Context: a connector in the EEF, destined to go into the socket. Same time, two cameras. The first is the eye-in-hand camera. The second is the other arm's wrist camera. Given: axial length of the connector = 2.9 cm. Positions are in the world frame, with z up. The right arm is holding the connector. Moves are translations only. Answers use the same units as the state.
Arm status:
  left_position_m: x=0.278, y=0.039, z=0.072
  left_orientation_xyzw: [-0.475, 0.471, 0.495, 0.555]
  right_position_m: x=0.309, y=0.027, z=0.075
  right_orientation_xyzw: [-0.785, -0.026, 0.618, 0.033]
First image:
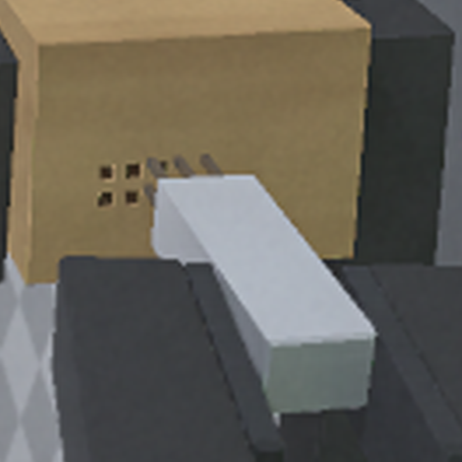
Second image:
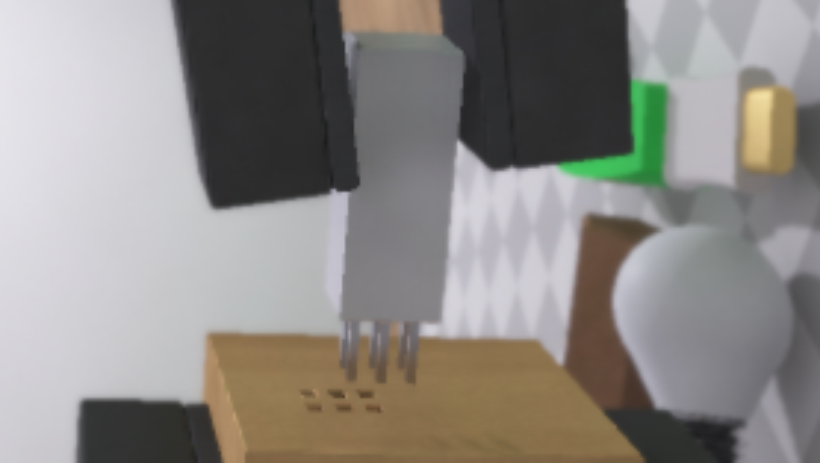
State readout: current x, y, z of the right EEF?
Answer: x=0.309, y=0.027, z=0.075
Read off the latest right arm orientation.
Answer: [-0.785, -0.026, 0.618, 0.033]
